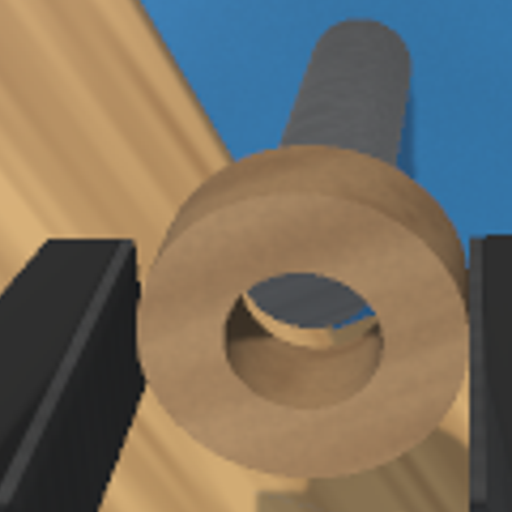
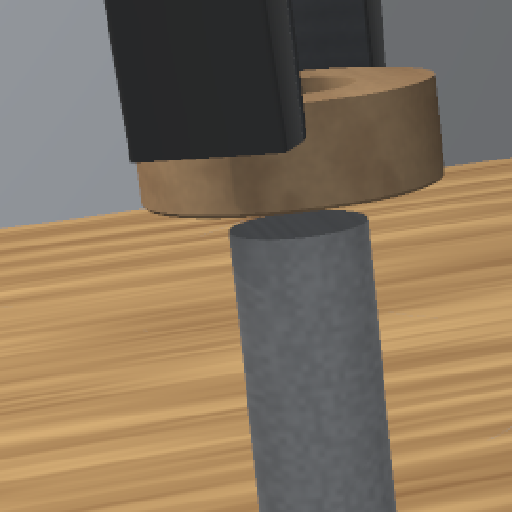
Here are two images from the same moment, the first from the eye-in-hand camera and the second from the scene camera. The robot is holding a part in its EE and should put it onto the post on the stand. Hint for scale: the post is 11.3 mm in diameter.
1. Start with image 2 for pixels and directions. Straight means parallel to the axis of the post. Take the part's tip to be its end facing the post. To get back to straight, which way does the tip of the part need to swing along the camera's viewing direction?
Away from the camera
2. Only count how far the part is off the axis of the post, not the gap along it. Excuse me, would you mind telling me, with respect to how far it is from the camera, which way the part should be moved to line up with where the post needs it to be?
Nearer the camera
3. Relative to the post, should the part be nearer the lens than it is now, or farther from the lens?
Nearer
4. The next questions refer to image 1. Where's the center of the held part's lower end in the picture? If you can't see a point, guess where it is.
(315, 284)
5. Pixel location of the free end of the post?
(307, 270)
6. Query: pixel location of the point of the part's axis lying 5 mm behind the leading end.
(308, 317)
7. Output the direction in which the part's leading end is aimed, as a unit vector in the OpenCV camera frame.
[0.00, -0.38, 0.93]
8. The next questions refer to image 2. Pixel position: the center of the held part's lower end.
(294, 190)
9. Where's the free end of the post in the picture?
(299, 224)
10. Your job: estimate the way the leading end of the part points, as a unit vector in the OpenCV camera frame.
[0.08, 0.98, 0.20]
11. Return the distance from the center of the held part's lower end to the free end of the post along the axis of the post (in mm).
2.7 mm
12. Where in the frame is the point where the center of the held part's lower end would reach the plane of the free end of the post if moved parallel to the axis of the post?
(298, 222)
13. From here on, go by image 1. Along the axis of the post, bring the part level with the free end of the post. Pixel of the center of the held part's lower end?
(319, 266)
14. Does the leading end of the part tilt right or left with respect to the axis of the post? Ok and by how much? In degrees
left, 1.2 deg
